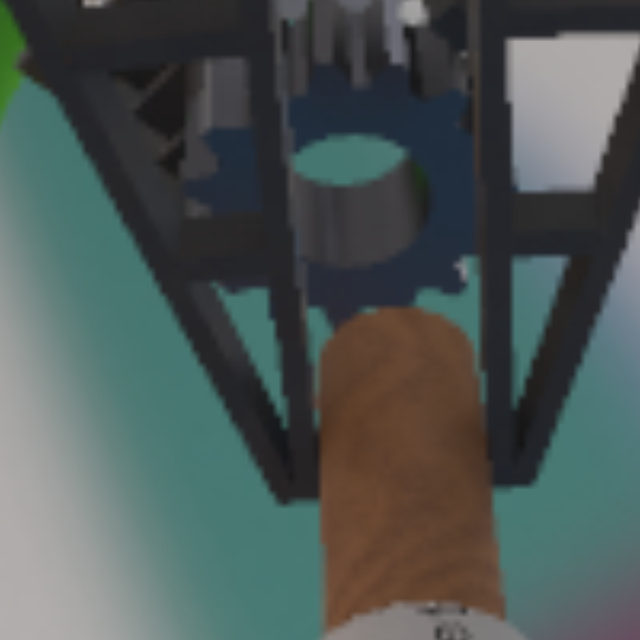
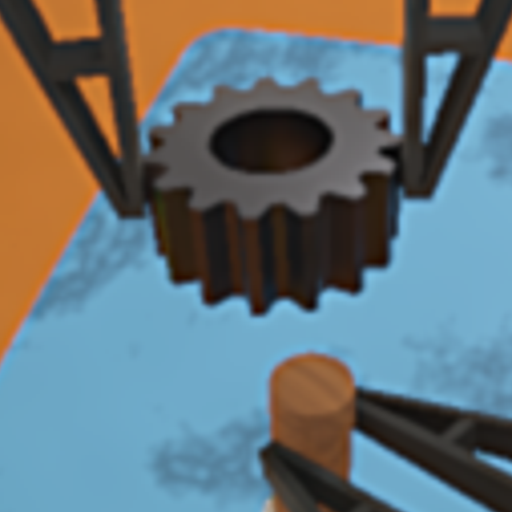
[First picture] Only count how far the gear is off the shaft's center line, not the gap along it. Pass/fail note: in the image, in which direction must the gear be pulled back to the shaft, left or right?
Right
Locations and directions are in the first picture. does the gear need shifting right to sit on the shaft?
yes
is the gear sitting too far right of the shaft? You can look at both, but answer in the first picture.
no
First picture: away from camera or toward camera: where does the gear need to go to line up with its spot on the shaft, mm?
toward camera, 3.1 mm
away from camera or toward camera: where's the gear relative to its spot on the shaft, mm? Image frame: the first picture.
away from camera, 3.1 mm
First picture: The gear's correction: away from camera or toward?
Toward the camera.
